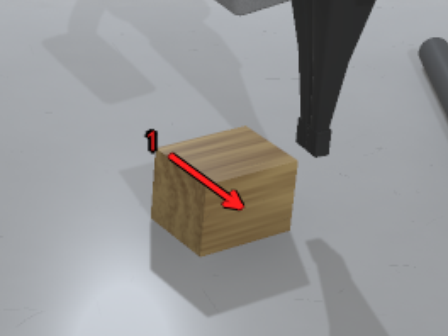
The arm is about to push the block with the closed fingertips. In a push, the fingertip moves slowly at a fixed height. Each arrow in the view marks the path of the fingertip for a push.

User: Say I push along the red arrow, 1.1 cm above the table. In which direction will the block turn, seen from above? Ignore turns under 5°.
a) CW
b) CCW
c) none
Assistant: a
